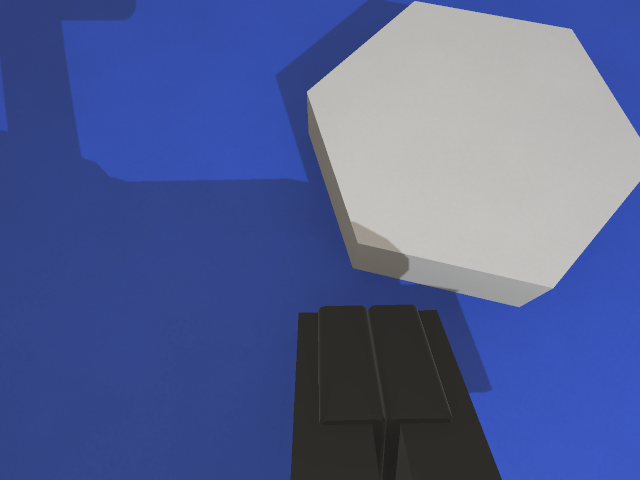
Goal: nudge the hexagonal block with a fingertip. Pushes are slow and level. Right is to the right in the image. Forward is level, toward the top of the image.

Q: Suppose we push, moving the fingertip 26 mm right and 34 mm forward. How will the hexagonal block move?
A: It slides, and turns counterclockwise by about 15° (seen from above).

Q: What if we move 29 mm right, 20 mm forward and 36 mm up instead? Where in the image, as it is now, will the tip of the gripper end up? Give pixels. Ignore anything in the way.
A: (560, 180)

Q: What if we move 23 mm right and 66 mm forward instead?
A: (442, 93)
